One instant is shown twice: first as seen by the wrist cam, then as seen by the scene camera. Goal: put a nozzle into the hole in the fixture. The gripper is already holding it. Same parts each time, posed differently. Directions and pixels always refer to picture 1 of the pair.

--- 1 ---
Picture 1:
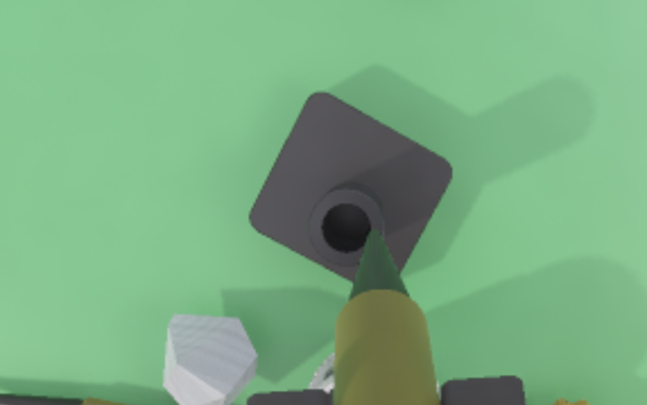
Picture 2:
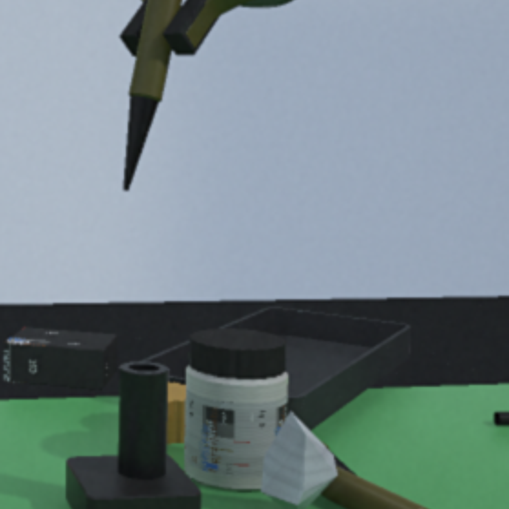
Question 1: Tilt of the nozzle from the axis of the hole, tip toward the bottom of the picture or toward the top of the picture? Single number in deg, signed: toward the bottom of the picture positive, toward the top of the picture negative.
-16
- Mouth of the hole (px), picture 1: (346, 228)
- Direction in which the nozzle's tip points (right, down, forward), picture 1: [-0.06, -0.49, 0.87]

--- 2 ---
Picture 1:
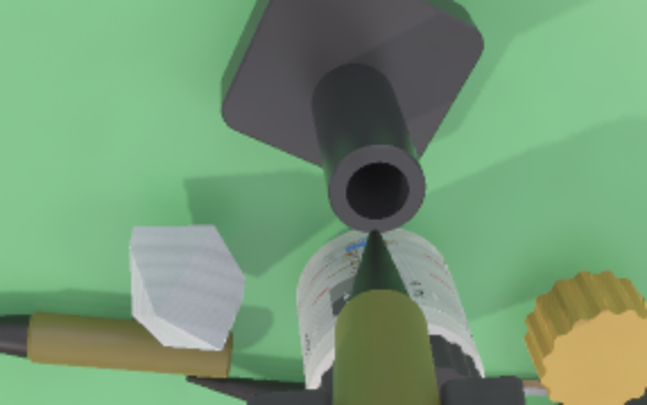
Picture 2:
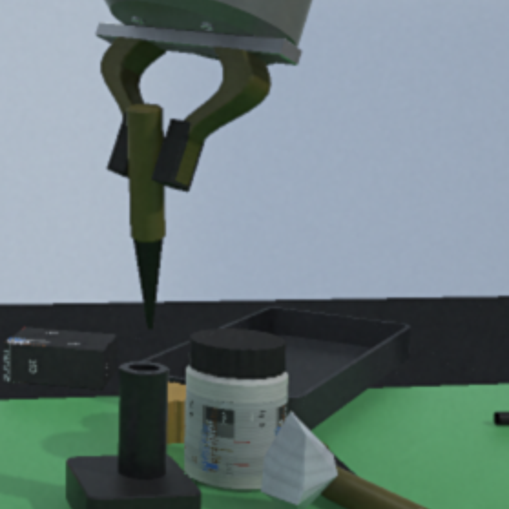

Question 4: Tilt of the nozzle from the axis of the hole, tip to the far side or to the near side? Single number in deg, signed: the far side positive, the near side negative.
10
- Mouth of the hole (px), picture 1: (377, 191)
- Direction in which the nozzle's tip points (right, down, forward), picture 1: [-0.06, -0.49, 0.87]

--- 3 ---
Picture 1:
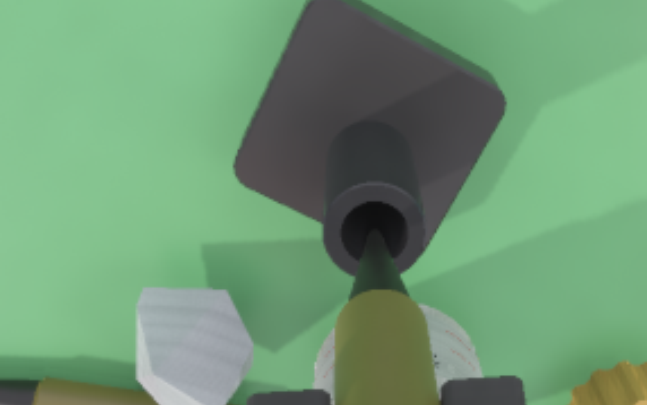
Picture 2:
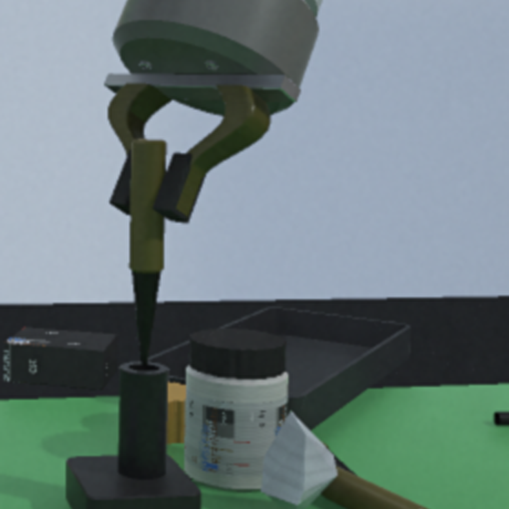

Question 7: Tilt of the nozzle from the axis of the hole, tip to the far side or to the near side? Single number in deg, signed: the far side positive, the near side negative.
0
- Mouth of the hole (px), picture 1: (374, 233)
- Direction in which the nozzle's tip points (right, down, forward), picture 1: [-0.06, -0.49, 0.87]

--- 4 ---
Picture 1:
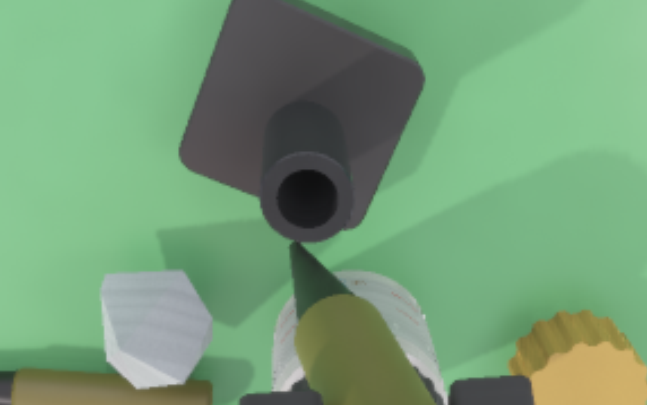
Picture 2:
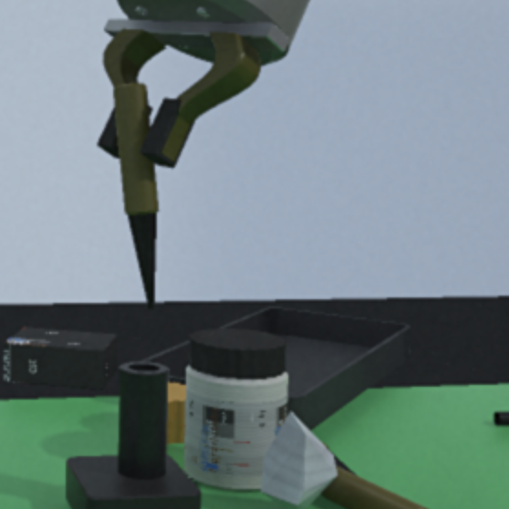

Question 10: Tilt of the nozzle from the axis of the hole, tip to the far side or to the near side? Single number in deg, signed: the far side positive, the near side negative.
1
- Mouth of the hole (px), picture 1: (307, 199)
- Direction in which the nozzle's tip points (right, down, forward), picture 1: [-0.28, -0.45, 0.85]

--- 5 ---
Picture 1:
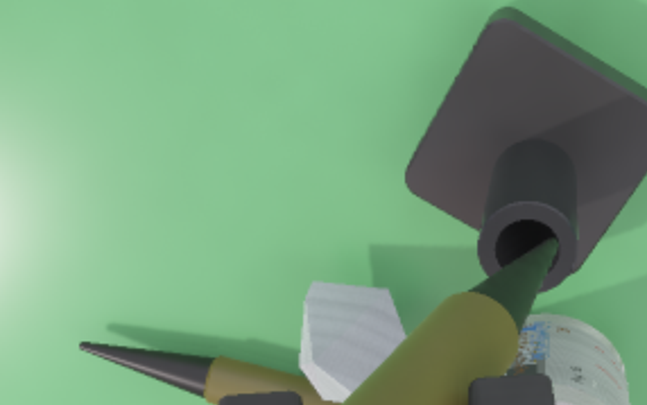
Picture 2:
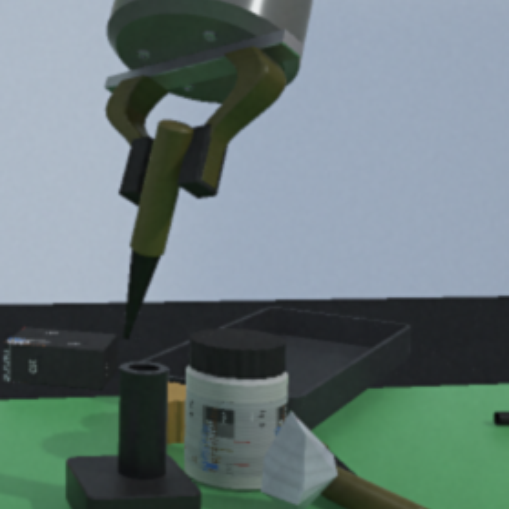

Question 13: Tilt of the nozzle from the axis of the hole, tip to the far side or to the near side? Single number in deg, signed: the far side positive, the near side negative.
0
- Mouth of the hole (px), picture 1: (527, 250)
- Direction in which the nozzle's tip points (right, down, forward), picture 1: [0.41, -0.45, 0.80]
